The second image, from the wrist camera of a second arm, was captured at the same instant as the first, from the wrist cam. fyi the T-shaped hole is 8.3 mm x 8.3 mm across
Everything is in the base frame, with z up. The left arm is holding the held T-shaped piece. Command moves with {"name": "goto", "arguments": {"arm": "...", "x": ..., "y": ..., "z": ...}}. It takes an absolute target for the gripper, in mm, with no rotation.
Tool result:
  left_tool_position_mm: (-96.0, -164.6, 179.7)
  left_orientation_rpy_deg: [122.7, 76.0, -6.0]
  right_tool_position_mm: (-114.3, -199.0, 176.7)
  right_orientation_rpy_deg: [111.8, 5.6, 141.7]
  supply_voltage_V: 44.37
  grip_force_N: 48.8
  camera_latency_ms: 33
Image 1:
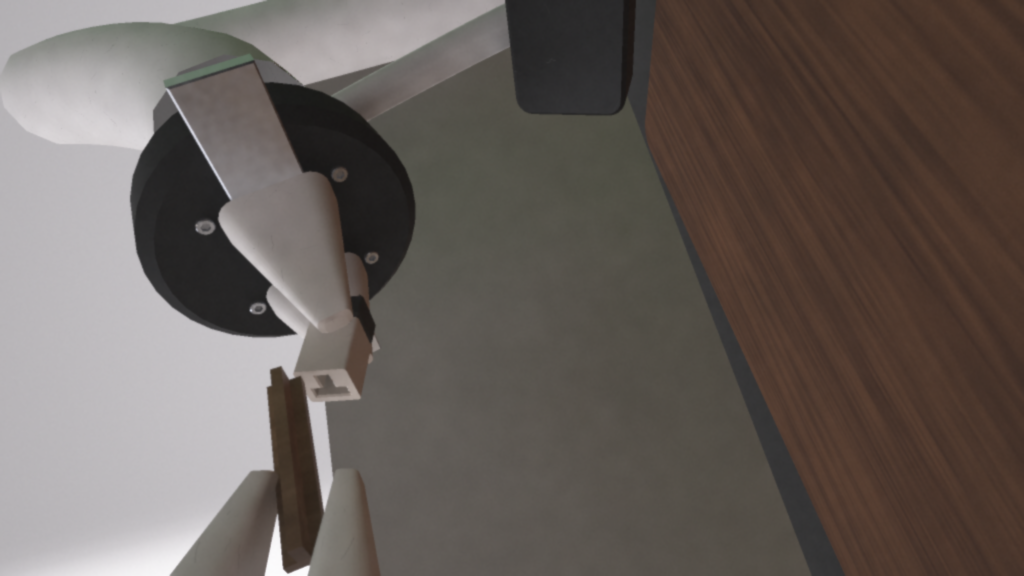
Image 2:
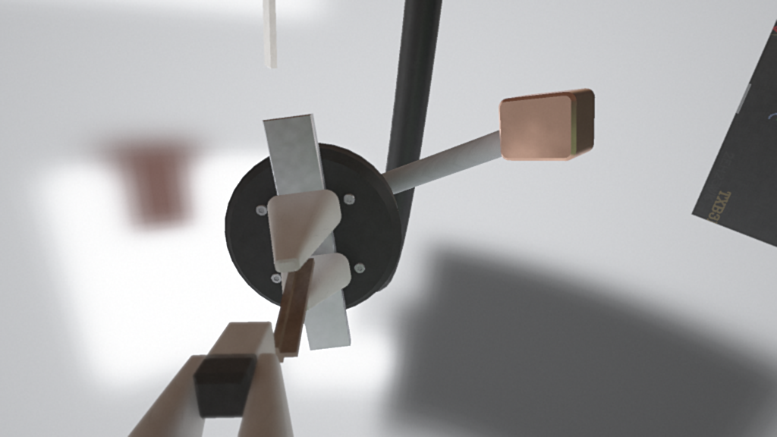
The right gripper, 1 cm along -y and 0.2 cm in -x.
{"name": "goto", "arguments": {"arm": "right", "x": -116.3, "y": -209.0, "z": 176.7}}
